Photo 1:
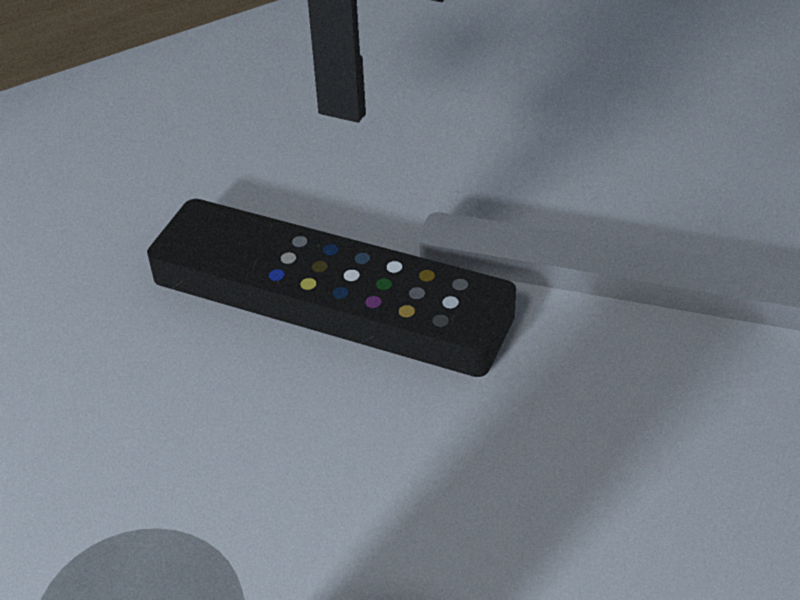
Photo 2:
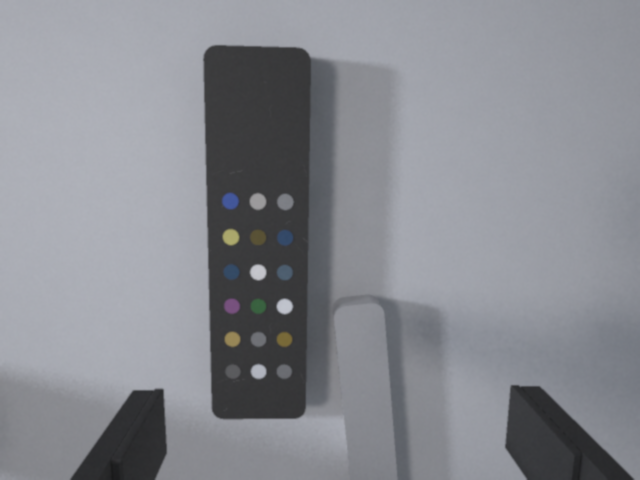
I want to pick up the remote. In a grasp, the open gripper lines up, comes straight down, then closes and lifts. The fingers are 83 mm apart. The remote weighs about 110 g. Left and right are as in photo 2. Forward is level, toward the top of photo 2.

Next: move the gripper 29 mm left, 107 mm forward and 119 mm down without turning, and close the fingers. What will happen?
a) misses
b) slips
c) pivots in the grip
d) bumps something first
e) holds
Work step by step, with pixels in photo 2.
Open fingertips: [160, 50] and [347, 53]
Their height above the table: 3 mm
Way in: clear.
The fingers overlap it by 15 mm from their tips.
Width at the pads: 44 mm
Once gripped, the pads press on it head-on.
Weight: about 110 g
Center of mass: [259, 242], 82 mm horizontally from the middle of where it's gripped
The pads can hold that.
Answer: e
